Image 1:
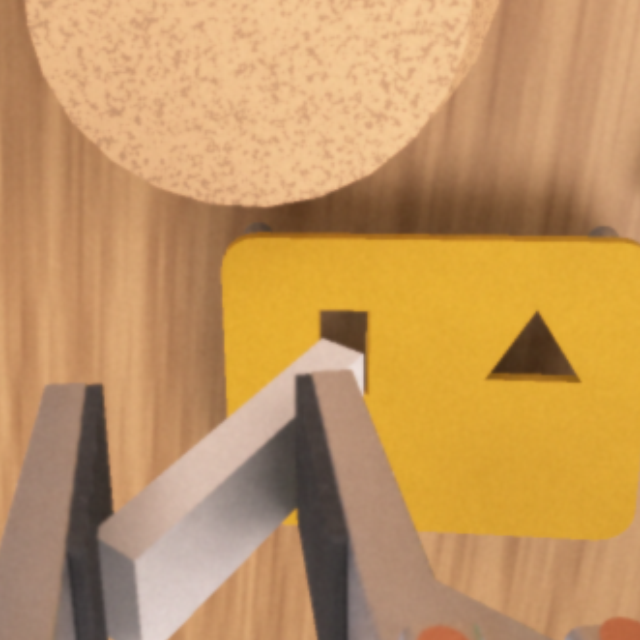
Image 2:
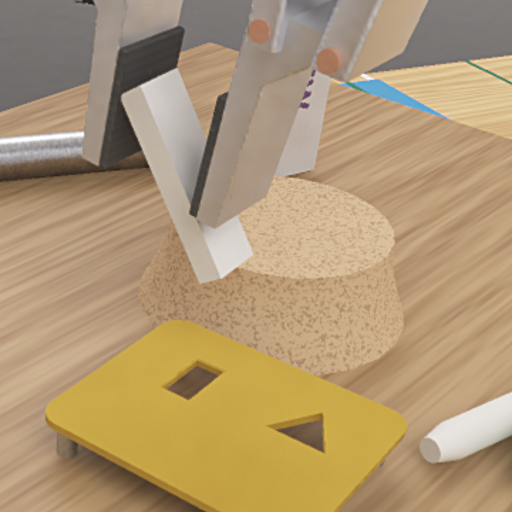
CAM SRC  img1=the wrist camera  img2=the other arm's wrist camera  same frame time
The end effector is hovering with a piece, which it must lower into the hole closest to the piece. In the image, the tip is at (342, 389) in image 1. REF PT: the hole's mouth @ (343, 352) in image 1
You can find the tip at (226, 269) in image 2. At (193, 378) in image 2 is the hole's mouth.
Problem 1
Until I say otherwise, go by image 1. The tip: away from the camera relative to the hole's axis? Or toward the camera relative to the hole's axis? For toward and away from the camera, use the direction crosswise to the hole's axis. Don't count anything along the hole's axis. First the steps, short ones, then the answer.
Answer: Image 1: tip at (342, 389), hole at (343, 352)
Image 2: tip at (226, 269), hole at (193, 378)
Let g be the gap along the axis, d the offset away from image 1's camera, and s the offset to the right in image 1
s ≈ -0.3 mm
In image 1 it looks 5.0 mm out along the axis: 0.54 g + 0.84 d = 5.0
In image 2 it looks 26.2 mm out along the axis: 0.82 g - 0.51 d - 0.27 s = 26.2
Solving: g = 25.4 mm, d = -10.4 mm
So: toward

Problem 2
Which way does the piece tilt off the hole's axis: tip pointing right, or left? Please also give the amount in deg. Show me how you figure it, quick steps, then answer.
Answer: Tip at (342, 389)
30 mm back along its center line: (208, 514)
If it were straight, that would be at (348, 546)
The difference has a component of 141.9 px left
At about 8.6 px/mm, that's 141.9 / 8.6 = 16.5 mm
Its tail end leans asin(16.5 / 30) = 33° that way, so its tip points right
So: right, 33°

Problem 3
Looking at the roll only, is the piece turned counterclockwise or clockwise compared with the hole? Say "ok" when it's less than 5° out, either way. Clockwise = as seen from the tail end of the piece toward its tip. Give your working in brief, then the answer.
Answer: Across its tip, its midline runs from (323, 381) to (363, 397)
Matched to the hole, that would run from (323, 381) to (363, 397)
So it's rolled about 0°
So: ok

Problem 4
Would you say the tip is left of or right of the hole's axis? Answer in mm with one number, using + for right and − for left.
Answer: -0.3
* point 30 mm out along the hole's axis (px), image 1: (348, 473)
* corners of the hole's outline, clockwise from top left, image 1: (319, 311), (367, 312), (367, 392), (320, 391)
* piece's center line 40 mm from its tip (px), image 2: (158, 106)
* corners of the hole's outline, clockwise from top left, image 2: (161, 386), (197, 358), (223, 370), (188, 399)
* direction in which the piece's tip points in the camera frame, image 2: [0.41, 0.87, 0.27]
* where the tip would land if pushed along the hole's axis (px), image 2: (214, 359)
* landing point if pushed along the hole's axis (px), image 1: (339, 296)

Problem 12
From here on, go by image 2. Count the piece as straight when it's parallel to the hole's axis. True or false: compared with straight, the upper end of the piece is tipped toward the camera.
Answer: False

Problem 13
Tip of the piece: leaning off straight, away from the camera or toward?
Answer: Toward

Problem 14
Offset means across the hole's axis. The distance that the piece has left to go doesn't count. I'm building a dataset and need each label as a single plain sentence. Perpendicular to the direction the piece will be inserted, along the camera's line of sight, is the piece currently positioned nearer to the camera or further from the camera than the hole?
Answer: It is positioned further from the camera.

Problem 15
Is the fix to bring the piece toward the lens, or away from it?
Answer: Toward the lens, 9.4 mm.
